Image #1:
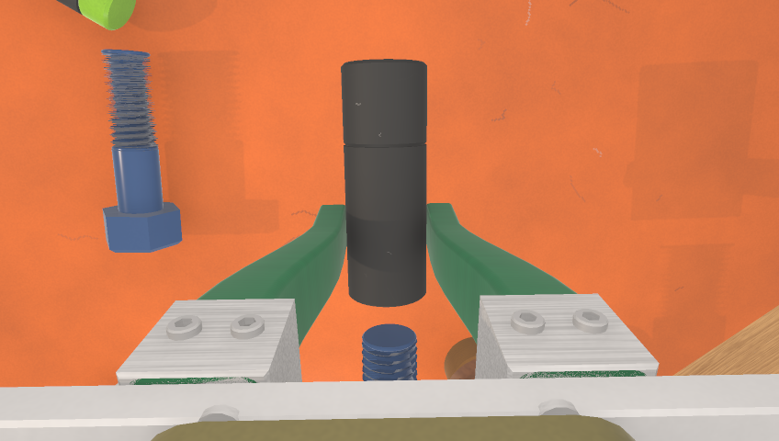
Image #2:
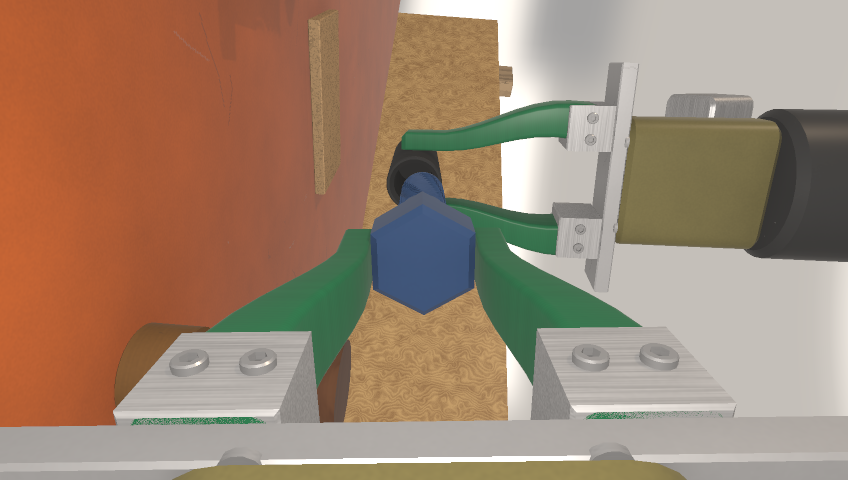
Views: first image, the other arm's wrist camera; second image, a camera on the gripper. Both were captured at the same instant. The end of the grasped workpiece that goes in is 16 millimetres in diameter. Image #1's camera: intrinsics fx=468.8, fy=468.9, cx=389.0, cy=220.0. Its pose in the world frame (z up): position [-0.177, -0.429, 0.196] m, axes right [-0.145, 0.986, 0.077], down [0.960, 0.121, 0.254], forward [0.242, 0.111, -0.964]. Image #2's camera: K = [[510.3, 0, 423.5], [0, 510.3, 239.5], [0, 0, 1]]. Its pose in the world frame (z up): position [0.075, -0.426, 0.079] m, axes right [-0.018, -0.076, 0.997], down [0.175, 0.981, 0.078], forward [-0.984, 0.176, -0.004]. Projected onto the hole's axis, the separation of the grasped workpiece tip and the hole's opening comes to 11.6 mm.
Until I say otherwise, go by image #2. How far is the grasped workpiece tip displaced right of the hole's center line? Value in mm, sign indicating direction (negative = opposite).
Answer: 3.2
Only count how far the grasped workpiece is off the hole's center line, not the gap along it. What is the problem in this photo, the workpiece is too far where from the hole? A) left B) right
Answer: B
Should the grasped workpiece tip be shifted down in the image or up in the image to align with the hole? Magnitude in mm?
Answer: 0.4 mm up
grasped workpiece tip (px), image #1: (389, 335)
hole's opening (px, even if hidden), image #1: (387, 292)
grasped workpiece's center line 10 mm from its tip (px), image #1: (389, 367)
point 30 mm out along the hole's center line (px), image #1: (388, 387)
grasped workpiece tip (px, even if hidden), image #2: (422, 192)
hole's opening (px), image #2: (414, 184)
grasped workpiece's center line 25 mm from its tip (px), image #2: (422, 210)
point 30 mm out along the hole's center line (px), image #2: (413, 204)
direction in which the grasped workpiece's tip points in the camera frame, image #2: [-0.01, -0.33, 0.94]
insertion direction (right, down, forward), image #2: [-0.01, -0.33, 0.94]
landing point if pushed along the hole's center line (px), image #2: (422, 185)
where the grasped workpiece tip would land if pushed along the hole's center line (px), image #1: (388, 296)
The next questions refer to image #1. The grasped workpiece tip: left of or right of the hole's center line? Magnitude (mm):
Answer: 0.4 mm right
